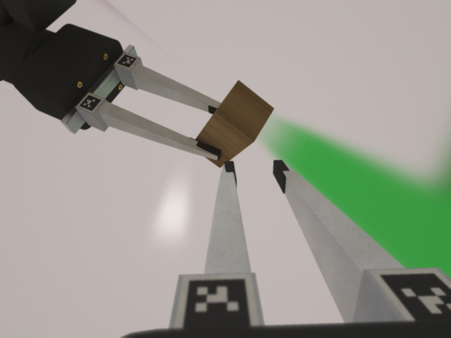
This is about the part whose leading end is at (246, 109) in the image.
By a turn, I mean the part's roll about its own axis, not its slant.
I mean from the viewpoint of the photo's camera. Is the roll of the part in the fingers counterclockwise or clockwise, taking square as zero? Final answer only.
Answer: Clockwise

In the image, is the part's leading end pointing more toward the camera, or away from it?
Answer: Toward
